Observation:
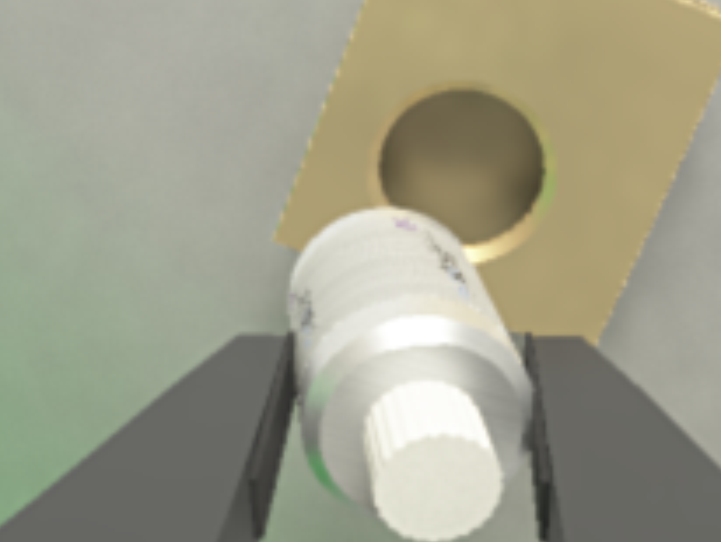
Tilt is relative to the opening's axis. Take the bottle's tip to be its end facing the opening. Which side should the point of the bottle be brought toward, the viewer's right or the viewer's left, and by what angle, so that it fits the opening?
The viewer's right, 9.3°
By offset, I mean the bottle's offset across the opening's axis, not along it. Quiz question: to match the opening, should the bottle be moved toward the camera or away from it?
Toward it
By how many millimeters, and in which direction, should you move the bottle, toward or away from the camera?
5.9 mm toward the camera
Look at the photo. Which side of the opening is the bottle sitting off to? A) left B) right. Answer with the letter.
A
